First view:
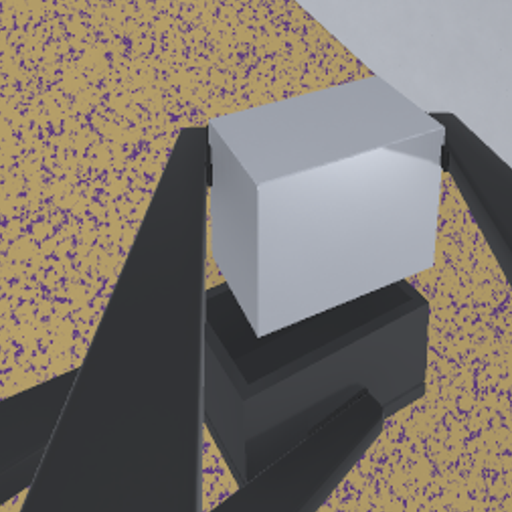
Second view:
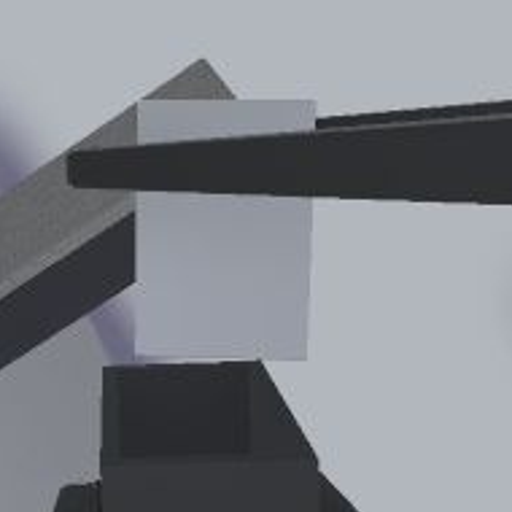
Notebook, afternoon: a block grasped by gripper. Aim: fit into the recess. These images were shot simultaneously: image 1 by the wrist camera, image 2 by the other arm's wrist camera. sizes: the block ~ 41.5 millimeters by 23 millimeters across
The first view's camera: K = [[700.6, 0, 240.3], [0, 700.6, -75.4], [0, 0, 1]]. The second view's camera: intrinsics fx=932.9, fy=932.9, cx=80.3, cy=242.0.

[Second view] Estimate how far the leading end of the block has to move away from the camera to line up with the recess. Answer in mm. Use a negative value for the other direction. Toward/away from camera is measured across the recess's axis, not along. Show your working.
The second view: leading end at (214, 323), recess at (193, 404)
The first view: leading end at (321, 262), recess at (304, 301)
Let g be the gap along the axis, d the offset away from the second view's camera, and s the offset to the right in the second view
s ≈ 3.7 mm
In the second view it looks 12.6 mm out along the axis: 0.95 g + 0.32 d = 12.6
In the first view it looks 3.8 mm across the axis (right is positive): 0.88 d + 0.47 s = 3.8
Solving: g = 12.5 mm, d = 2.3 mm
Final answer: -2.3

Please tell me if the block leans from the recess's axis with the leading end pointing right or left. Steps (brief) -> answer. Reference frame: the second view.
Leading end at (214, 323)
30 mm back along its center line: (218, 130)
If it were straight, that would be at (209, 130)
The difference has a component of 9.2 px right
At about 6.64 px/mm, that's 9.2 / 6.64 = 1.4 mm
Its back end leans asin(1.4 / 30) = 3° that way, so its leading end points left
Final answer: Left

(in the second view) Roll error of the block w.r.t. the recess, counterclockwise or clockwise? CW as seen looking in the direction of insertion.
Clockwise

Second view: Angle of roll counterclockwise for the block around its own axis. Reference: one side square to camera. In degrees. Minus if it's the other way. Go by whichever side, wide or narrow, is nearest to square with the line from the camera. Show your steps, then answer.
Across its leading end, its midline runs from (141, 321) to (289, 324)
Square to the camera, that would run from (141, 320) to (289, 325)
So it's rolled about 2° counterclockwise
Final answer: 2

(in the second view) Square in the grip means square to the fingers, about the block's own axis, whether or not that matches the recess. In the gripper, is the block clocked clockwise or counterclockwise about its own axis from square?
Counterclockwise
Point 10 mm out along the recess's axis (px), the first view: (303, 263)
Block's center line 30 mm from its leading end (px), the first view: (324, 142)
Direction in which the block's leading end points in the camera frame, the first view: [0.01, 0.95, 0.30]
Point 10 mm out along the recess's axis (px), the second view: (191, 343)
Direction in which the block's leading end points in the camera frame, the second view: [0.00, 0.99, 0.15]
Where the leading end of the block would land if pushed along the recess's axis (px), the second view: (216, 400)
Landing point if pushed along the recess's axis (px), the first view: (321, 309)

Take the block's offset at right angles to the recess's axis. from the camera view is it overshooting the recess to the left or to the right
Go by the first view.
to the right

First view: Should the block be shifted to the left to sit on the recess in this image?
Yes
